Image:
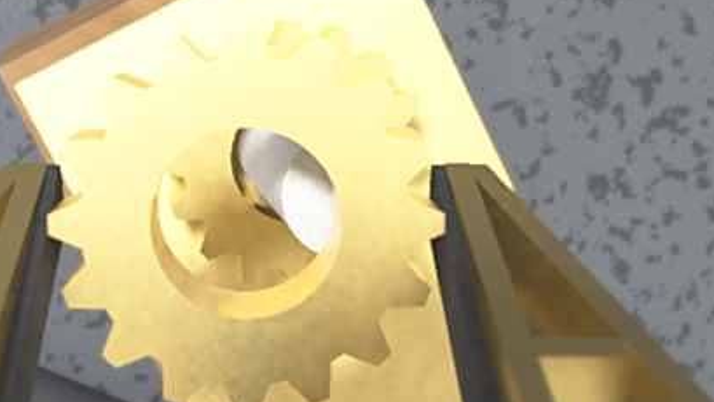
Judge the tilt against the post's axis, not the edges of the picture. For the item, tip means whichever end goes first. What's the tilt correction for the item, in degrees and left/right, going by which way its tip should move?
5° left
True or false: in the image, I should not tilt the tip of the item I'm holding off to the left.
False
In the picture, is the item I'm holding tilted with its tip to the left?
No
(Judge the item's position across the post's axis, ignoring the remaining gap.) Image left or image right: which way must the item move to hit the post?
Image right
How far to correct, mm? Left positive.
-8 mm
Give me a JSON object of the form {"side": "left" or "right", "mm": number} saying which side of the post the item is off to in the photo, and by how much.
{"side": "left", "mm": 8}
